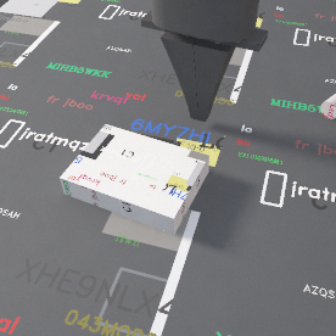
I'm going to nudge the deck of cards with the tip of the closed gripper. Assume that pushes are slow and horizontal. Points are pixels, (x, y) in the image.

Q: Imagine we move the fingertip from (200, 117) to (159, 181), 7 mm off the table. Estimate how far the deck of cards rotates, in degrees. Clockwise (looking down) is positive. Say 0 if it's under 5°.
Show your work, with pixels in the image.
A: In the image, it goes mostly down.
The center of mass is at (137, 174).
The push's line passes right of the center of mass.
Pushing down, right of the center of mass, turns it clockwise.
Answer: 19
